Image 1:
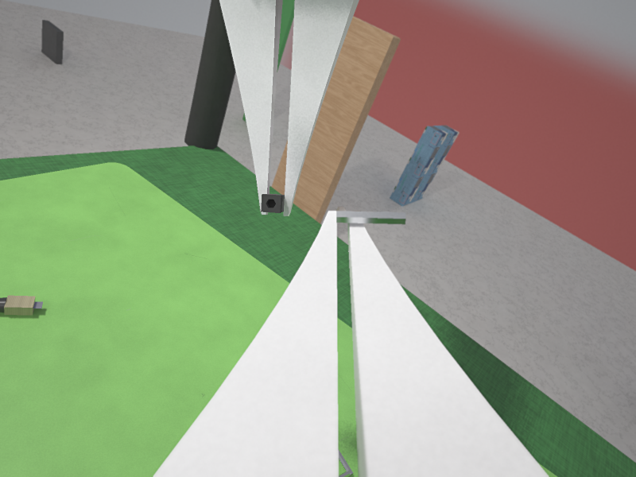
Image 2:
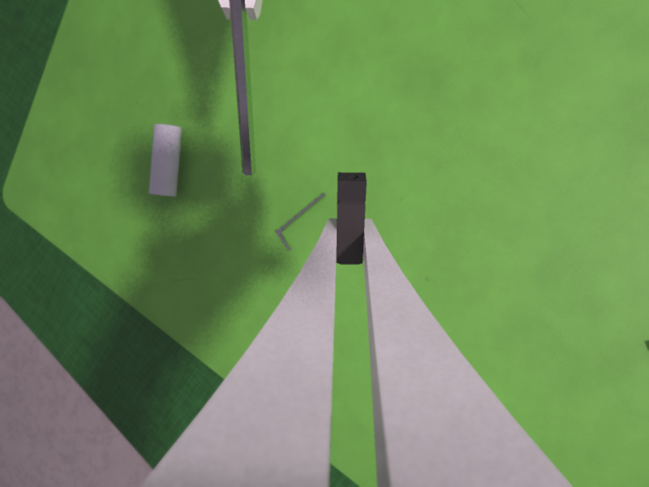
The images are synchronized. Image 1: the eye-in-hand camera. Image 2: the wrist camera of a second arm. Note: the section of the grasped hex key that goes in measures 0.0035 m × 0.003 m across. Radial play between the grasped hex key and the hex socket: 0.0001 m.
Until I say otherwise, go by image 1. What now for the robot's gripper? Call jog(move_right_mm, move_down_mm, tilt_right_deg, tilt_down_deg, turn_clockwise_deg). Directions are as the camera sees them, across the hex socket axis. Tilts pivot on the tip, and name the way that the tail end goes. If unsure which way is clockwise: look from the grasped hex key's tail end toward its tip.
jog(-25.5, -2.4, 1, 0, 2)
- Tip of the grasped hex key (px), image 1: (340, 210)
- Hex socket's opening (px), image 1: (270, 203)
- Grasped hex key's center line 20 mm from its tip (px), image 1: (341, 212)
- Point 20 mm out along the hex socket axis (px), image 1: (262, 205)
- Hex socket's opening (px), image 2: (351, 176)
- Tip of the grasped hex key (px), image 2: (249, 173)
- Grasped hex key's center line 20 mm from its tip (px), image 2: (243, 89)
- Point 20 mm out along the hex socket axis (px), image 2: (354, 91)
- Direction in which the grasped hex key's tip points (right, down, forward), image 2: [-0.02, 0.88, 0.48]
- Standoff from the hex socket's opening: 0 mm
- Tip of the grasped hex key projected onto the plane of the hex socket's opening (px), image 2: (249, 174)
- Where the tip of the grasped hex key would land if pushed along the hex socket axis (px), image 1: (340, 210)
